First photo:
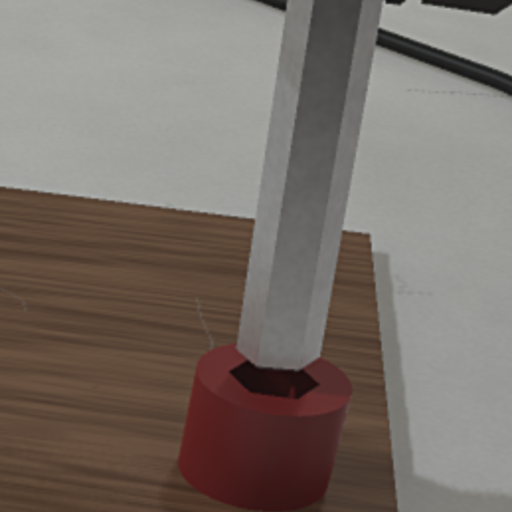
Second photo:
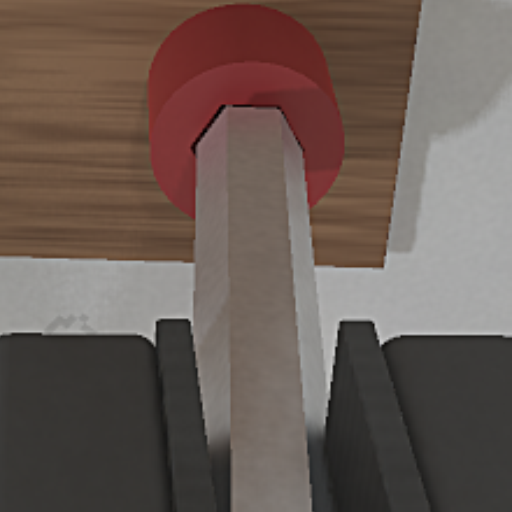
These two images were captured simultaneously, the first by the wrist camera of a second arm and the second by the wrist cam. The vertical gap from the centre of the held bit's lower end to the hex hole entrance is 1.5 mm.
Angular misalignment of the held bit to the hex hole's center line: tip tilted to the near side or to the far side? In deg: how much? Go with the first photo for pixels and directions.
1° to the near side

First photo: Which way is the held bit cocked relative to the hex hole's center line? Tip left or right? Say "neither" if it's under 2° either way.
right

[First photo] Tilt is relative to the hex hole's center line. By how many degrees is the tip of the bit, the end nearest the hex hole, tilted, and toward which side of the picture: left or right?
3° to the right

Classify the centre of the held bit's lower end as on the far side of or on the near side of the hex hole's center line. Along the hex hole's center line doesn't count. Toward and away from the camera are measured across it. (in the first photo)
far side

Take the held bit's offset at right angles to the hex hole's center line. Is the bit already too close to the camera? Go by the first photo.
No
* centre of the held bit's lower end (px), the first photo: [277, 357]
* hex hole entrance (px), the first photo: [273, 378]
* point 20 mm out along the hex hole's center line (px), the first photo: [322, 166]
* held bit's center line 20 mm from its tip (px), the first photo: [312, 141]
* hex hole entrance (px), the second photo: [247, 149]
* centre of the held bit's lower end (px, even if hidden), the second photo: [249, 145]
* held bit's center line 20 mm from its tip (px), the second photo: [255, 299]
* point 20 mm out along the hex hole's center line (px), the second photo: [270, 308]
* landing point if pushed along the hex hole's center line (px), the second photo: [247, 134]
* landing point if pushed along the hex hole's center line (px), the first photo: [273, 372]
